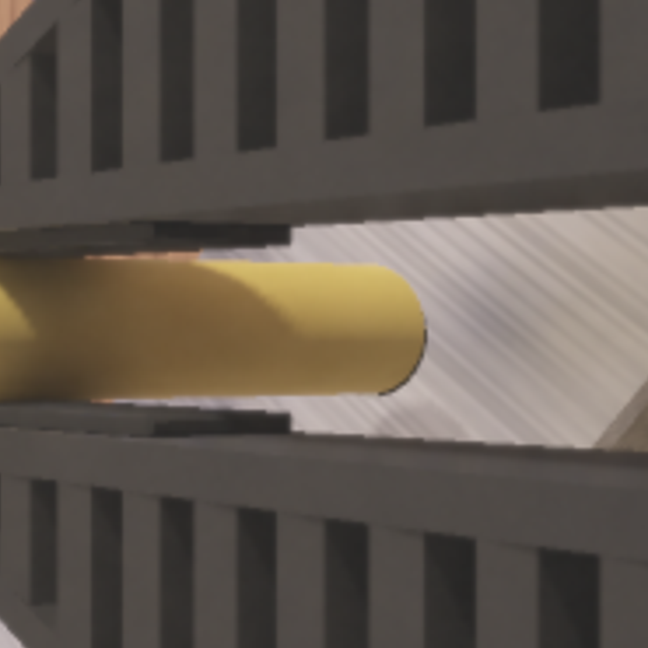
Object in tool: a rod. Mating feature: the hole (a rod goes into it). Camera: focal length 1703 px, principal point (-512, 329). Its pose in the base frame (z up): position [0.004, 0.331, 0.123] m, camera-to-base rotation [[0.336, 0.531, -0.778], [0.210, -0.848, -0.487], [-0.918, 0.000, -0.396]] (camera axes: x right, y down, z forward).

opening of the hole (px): (370, 334)
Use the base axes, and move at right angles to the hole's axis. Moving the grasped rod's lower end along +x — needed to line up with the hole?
no
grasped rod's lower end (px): (366, 329)
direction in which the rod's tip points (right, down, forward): [0.92, 0.00, 0.40]
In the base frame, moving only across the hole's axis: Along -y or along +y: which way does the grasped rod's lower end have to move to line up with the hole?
-y
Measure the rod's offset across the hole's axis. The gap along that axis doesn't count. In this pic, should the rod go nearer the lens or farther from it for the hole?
Farther
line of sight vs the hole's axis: 39.3°
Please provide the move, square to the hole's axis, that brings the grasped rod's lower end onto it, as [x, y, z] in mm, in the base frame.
[-4.1, -3.0, 0.0]
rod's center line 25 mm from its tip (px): (39, 329)
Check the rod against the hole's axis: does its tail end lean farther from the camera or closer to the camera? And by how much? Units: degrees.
0.0°
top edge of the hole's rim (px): (370, 272)
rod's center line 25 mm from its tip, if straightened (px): (39, 329)
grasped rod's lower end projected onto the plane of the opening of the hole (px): (442, 329)
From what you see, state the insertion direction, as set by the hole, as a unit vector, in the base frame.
[0.00, 0.00, -1.00]
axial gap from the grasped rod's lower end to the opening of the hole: 6.6 mm
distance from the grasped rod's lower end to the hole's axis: 5.1 mm
